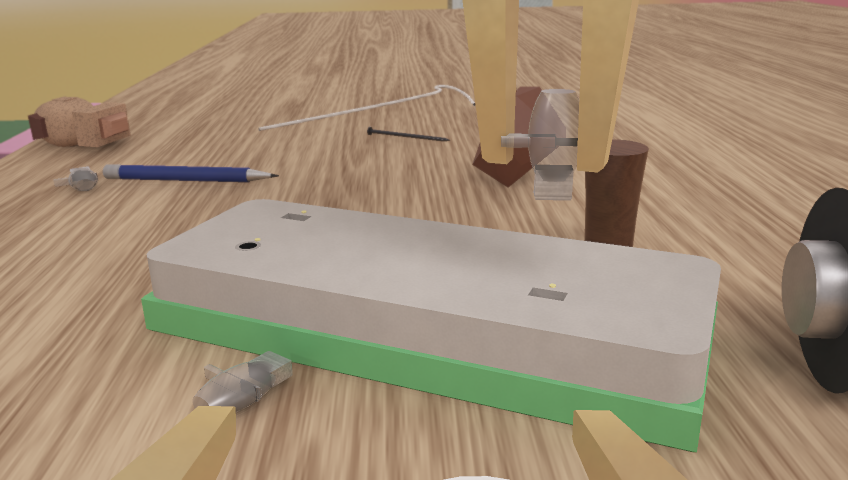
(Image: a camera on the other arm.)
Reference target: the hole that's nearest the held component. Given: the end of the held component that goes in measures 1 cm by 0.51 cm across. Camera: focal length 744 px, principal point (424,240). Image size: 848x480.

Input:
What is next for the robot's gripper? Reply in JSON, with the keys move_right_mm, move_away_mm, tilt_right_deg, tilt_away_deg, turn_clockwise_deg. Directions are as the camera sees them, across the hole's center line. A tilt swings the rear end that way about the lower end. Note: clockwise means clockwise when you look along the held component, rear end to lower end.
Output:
{"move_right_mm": 0.0, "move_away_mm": 0.0, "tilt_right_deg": 0, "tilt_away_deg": 0, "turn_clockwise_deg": 18}
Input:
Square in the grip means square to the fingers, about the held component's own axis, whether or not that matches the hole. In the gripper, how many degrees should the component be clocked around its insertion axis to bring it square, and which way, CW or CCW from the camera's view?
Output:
18.2° CW
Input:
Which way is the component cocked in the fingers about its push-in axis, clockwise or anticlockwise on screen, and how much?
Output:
anticlockwise, 18.2°
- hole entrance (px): (547,294)
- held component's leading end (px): (552,197)
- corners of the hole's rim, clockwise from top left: (532,287), (567,293), (563,301), (527,295)
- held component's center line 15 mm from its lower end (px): (555,143)
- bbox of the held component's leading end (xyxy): [534, 194, 570, 200]
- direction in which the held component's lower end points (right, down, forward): [0.01, 0.93, 0.37]
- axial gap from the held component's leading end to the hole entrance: 29.5 mm
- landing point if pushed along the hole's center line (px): (547,294)
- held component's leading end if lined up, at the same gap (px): (552,197)
